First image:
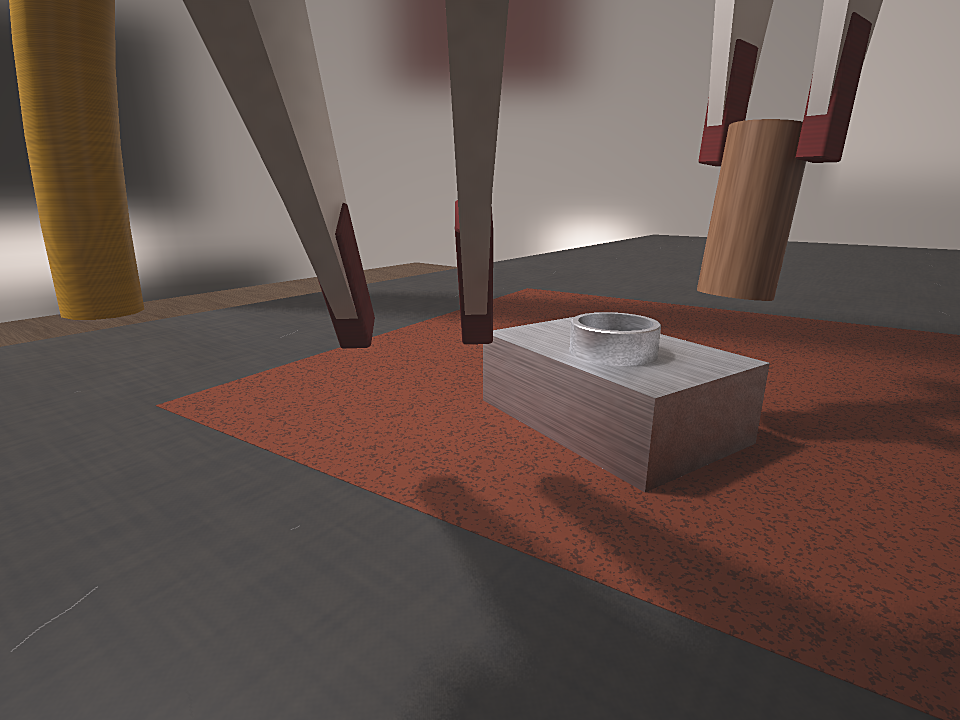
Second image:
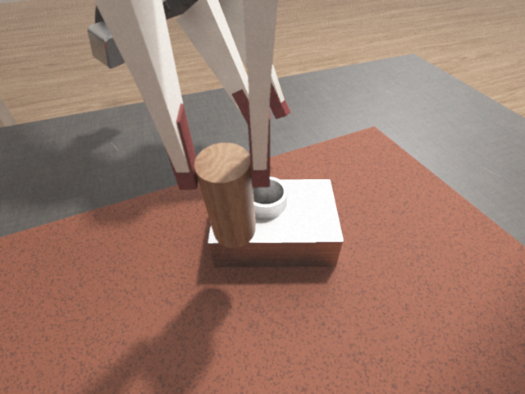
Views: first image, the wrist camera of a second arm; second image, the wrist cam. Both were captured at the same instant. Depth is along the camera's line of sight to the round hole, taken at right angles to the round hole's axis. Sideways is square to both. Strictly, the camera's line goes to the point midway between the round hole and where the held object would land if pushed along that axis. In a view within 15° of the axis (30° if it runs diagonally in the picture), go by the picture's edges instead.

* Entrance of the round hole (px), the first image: x=615, y=321
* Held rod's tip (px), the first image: x=734, y=294
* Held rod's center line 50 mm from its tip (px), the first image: x=765, y=149
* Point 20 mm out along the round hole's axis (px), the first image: x=619, y=265
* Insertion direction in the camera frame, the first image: [0.00, 0.95, 0.30]
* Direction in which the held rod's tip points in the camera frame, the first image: [-0.09, 0.96, 0.26]
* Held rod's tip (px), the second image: x=234, y=229
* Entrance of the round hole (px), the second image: x=265, y=191
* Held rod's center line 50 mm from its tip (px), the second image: x=224, y=172
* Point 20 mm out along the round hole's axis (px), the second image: x=265, y=169
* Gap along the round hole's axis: 0.0086 m
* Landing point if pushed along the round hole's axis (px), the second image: x=235, y=237
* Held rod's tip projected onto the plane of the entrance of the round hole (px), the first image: x=730, y=317
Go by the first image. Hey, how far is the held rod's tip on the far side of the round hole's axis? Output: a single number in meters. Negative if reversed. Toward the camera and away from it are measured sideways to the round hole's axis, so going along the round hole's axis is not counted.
0.0217
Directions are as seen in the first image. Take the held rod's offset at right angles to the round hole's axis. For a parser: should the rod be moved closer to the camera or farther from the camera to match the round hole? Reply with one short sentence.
It should be moved closer to the camera.
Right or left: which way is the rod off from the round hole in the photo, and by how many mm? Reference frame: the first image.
Right, 39.3 mm
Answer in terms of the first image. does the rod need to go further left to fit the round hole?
yes
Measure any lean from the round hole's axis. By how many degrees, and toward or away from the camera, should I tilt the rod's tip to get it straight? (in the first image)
4.3 degrees, away from the camera.
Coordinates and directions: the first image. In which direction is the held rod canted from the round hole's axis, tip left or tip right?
Left
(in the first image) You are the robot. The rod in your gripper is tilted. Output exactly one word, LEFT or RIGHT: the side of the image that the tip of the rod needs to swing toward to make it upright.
RIGHT
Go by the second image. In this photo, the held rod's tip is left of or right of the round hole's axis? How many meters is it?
Left, 0.0219 m
